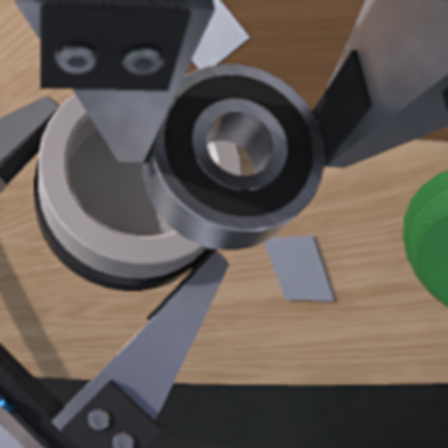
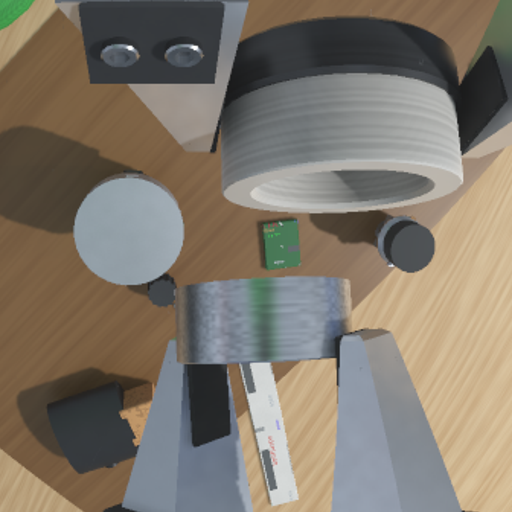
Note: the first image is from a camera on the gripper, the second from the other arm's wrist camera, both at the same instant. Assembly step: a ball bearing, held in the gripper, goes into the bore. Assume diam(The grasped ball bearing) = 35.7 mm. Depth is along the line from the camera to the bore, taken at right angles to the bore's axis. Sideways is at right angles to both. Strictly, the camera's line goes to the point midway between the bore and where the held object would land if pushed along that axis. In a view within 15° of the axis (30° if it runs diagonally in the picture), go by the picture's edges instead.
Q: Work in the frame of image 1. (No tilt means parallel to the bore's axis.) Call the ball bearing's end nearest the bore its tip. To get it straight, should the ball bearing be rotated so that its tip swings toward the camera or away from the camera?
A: Toward the camera

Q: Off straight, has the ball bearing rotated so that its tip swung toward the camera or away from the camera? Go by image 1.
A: Away from the camera
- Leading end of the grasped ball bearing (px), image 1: (224, 169)
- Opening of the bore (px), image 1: (142, 163)
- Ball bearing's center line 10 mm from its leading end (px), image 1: (234, 152)
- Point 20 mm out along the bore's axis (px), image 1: (155, 128)
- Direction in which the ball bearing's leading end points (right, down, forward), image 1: [-0.01, 0.26, 0.97]
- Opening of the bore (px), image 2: (342, 192)
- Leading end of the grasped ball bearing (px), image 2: (262, 286)
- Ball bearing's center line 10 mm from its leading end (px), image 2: (264, 336)
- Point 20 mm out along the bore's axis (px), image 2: (346, 289)
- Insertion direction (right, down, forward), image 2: [0.00, -0.99, 0.16]
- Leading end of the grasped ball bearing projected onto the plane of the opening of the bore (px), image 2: (260, 195)
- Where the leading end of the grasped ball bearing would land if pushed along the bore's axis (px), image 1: (204, 198)

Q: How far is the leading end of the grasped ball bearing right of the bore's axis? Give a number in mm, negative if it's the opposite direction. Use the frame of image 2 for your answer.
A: -17.2

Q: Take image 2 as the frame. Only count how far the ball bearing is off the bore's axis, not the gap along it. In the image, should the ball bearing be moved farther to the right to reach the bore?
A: Yes
